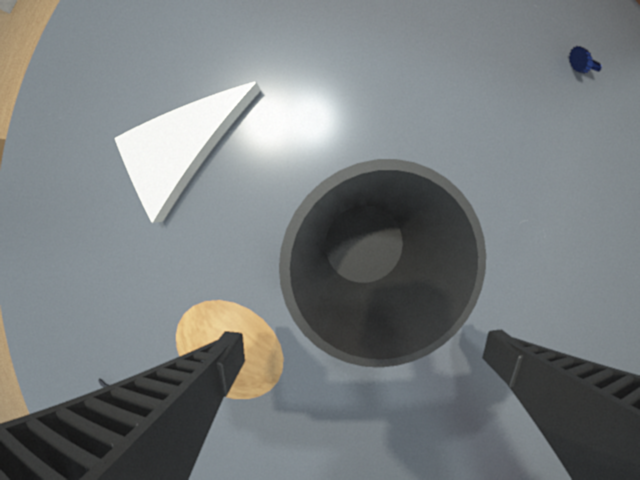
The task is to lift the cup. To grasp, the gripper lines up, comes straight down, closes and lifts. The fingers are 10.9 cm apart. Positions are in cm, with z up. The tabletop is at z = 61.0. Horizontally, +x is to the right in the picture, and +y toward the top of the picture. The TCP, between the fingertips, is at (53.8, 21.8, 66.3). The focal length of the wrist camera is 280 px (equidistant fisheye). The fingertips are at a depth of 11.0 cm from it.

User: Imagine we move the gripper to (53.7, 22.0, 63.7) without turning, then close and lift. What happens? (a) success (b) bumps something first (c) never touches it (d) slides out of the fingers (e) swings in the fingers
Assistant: d

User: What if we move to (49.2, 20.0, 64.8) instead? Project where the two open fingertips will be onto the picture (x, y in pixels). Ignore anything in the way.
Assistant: (176, 356) and (382, 371)

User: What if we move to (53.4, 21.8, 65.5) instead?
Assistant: (241, 339) and (471, 339)

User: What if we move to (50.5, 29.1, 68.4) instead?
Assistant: (135, 171) and (458, 171)

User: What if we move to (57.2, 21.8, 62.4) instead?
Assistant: (325, 317) and (499, 312)

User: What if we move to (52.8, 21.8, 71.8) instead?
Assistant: (161, 429) and (535, 422)

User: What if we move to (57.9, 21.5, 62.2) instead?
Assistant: (338, 320) and (505, 313)

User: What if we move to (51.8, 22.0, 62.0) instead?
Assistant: (232, 308) and (420, 313)

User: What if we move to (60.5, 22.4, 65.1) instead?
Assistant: (397, 325) and (563, 310)
